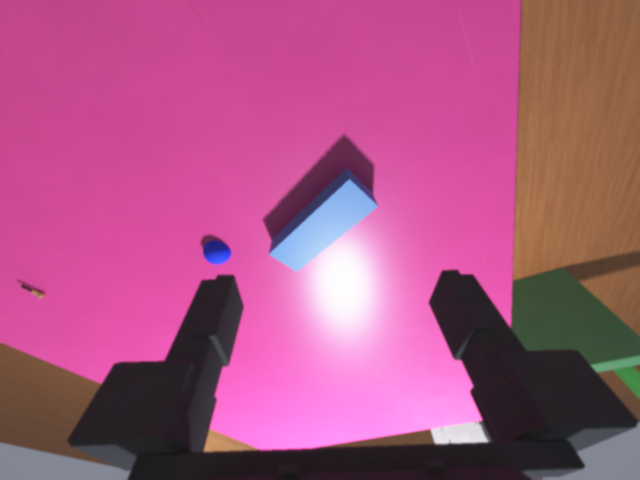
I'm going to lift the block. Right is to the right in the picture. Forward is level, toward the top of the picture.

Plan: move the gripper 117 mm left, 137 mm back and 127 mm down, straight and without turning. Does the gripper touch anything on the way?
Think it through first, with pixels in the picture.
Path of the gripper's tip: (337, 289) to (225, 285)
Height above the table: 158 mm to 31 mm
Nothing is in the way.
Answer: No
